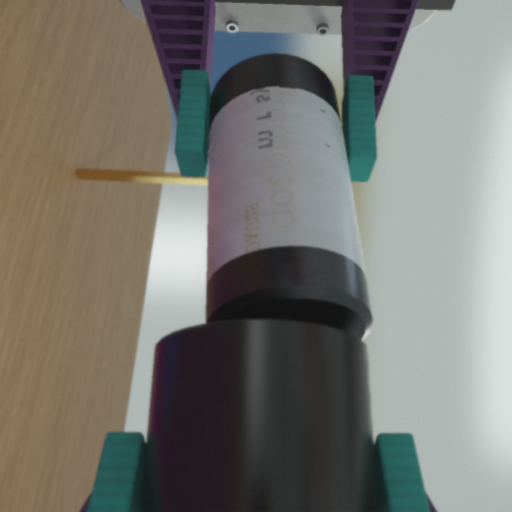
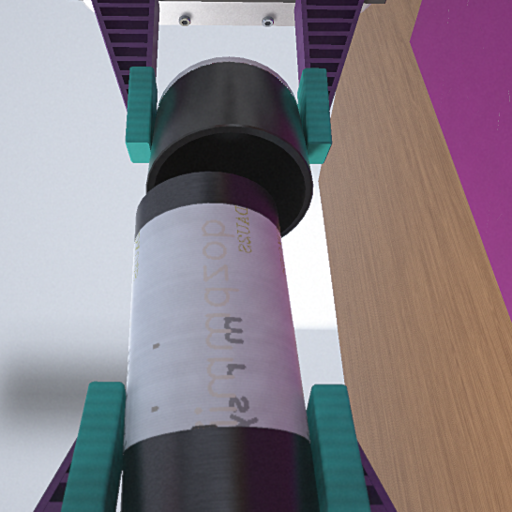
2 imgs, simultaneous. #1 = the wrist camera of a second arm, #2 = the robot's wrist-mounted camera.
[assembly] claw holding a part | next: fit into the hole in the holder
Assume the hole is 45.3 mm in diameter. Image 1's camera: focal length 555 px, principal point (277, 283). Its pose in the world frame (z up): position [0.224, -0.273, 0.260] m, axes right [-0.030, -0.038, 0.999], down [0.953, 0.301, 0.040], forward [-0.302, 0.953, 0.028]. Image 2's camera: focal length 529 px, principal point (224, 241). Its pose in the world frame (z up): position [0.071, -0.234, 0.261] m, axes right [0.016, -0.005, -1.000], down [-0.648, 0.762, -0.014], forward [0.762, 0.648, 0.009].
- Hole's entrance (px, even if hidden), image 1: (261, 352)
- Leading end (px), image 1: (289, 336)
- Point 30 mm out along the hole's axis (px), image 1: (263, 239)
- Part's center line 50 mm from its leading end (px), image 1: (278, 184)
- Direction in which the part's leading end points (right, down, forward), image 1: [0.05, 0.85, -0.53]
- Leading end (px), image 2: (206, 214)
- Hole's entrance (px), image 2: (229, 196)
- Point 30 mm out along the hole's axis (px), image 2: (231, 271)
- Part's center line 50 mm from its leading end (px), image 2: (214, 377)
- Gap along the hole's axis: 4.8 mm
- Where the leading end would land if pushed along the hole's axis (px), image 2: (207, 203)
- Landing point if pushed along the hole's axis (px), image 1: (289, 355)
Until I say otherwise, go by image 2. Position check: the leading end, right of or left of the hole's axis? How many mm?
Left, 6.8 mm
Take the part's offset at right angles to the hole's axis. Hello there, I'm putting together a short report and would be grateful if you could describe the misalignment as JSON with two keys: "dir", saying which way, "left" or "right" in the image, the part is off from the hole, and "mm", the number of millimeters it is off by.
{"dir": "left", "mm": 6.8}
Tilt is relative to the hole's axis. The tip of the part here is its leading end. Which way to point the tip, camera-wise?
Away from the camera.
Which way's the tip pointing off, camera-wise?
Toward the camera.
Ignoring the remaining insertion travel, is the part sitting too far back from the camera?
Yes.
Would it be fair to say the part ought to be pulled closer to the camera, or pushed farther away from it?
pulled
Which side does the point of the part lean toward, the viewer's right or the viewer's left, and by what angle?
The viewer's left, 3°
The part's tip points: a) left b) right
a
